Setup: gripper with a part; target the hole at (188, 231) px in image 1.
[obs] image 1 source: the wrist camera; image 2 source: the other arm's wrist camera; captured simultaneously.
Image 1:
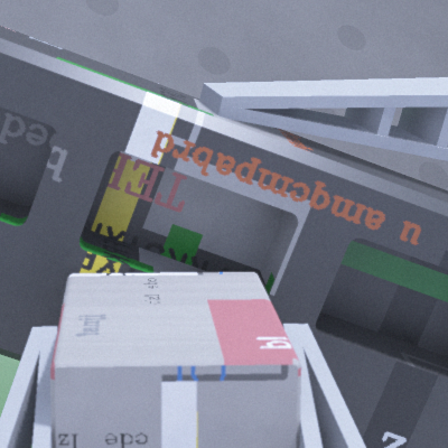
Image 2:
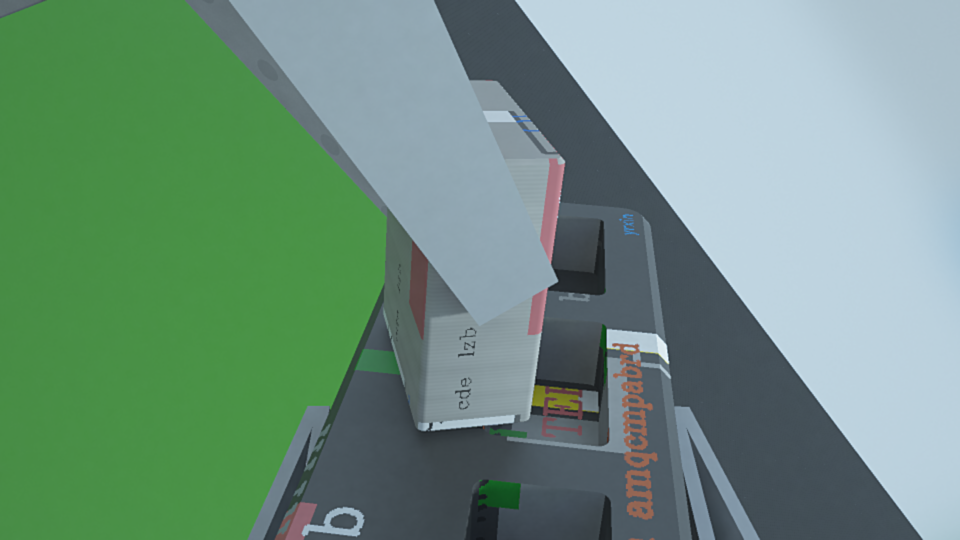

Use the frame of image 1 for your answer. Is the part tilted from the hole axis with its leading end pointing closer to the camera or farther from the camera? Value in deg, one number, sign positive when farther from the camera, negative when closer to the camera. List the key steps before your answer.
If it were straight, the part would be seen about 21° from end-on
It's seen about 19° from end-on
Its back end leans 21 - 19 = 2° closer to the camera, so its leading end points farther from the camera
Final answer: 2

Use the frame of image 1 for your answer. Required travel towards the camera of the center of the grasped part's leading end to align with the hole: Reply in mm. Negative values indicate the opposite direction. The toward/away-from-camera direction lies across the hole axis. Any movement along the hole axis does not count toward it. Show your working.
Image 1: leading end at [163, 320], hole at [188, 231]
Image 2: leading end at [450, 363], hole at [550, 372]
Let g be the gap along the axis, d the offset away from image 1's camera, and s the offset to the right in image 1
s ≈ -5.0 mm
In image 1 it looks 11.0 mm out along the axis: 0.27 g + 0.96 d + 0.07 s = 11.0
In image 2 it looks -0.3 mm out along the axis: 0.82 g - 0.28 d - 0.5 s = -0.3
Solving: g = 0.6 mm, d = 11.7 mm
Final answer: 11.7

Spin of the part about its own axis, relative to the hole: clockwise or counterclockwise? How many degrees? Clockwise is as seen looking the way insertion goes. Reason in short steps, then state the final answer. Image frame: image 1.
Across its leading end, its midline runs from [71, 321] to [254, 319]
Matched to the hole, that would run from [76, 289] to [248, 349]
So it's rolled about 21° counterclockwise
Final answer: Counterclockwise, 21 degrees

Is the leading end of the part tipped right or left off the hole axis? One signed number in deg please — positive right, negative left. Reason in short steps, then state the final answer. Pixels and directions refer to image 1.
Leading end at [163, 320]
30 mm back along its center line: [174, 412]
If it were straight, that would be at [171, 420]
The difference has a component of 4.8 px right
At about 9.4 px/mm, that's 4.8 / 9.4 = 0.5 mm
Its back end leans asin(0.5 / 30) = 1° that way, so its leading end points left
Final answer: -1

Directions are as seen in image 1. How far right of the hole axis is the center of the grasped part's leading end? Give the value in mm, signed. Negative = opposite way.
-5.0

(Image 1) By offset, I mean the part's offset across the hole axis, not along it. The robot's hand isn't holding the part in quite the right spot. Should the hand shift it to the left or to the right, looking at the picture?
It should shift it to the right.
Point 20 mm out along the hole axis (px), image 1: [198, 279]
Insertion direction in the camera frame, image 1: [-0.01, -0.18, 0.98]
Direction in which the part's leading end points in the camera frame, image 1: [-0.02, -0.15, 0.99]
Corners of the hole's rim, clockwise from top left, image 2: [503, 312], [606, 322], [609, 447], [482, 433]
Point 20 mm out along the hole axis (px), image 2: [565, 231]
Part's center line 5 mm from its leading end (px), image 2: [453, 330]
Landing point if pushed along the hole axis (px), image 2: [450, 367]
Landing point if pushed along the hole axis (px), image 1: [162, 318]

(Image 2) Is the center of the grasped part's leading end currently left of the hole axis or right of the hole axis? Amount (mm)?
Left, 12.7 mm

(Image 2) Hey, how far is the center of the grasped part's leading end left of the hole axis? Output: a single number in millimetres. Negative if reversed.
12.7
